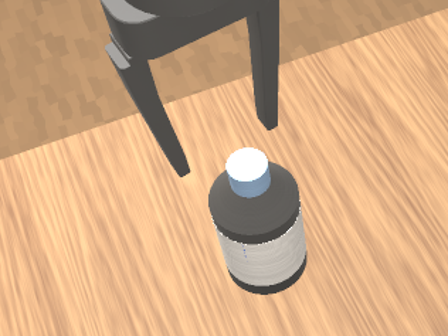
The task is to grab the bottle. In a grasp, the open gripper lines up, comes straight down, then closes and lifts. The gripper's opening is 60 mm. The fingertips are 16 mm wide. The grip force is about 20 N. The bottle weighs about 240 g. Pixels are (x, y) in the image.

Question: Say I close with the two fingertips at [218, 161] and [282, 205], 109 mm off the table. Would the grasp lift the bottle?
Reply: Yes
